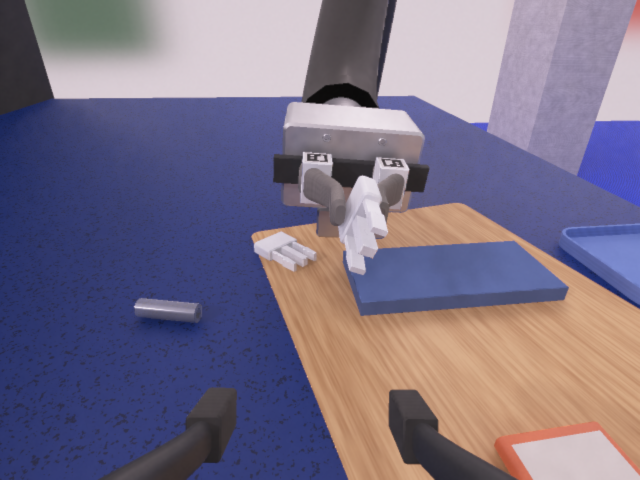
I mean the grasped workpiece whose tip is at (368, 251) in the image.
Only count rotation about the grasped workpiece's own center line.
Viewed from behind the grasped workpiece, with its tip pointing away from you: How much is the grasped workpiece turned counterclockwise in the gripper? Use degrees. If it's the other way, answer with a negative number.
17
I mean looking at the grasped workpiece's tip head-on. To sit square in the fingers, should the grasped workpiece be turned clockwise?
no
